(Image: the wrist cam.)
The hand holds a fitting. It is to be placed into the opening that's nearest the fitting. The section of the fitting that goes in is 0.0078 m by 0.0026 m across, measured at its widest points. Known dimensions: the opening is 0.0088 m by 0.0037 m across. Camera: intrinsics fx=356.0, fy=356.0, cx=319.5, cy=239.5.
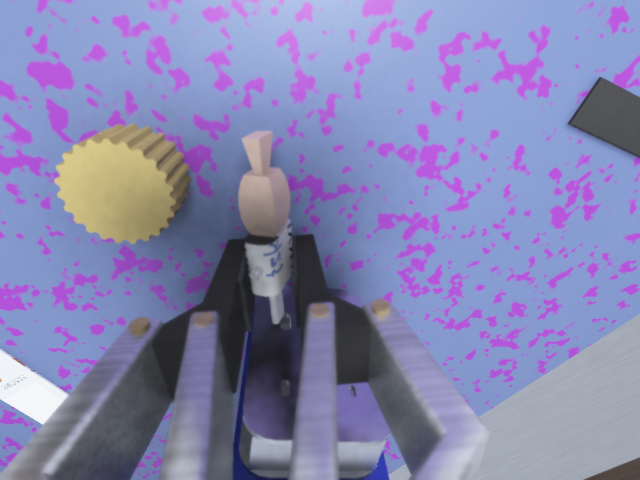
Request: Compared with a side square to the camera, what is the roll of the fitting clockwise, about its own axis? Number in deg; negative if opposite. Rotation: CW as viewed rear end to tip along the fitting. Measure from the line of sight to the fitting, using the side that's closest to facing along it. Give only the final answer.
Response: 27
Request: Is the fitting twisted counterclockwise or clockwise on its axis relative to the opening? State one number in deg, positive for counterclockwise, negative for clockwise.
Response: -21
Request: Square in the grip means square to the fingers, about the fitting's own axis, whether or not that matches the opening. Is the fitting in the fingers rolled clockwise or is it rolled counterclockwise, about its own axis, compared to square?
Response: Clockwise
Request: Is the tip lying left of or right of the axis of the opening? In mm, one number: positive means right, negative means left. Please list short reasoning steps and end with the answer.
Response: Tip at (278, 317), opening at (285, 321)
Gap along the axis ≈ 1.5 mm
Pushed straight in, it lands at (278, 320)
Its miss has a component of 7.8 px left
Scale that way ≈ 2.58 px/mm
Offset = 7.8 / 2.58 = 3.0 mm
=> -3.0
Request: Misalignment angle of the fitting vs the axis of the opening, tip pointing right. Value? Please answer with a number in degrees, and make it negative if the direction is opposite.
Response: 11
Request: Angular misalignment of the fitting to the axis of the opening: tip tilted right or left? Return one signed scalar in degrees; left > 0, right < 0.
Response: -11
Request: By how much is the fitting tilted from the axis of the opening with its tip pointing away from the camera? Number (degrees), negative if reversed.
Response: 0
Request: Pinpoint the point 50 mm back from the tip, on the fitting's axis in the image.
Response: (264, 196)
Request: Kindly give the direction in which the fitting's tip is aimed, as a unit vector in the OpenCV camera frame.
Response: [0.03, 0.87, 0.48]
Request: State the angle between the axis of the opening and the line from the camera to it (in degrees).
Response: 48°
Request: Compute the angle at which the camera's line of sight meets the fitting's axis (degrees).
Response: 49°
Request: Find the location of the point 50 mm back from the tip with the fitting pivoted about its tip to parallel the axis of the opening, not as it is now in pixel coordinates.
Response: (296, 198)
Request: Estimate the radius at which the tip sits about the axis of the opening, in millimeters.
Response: 3.0 mm
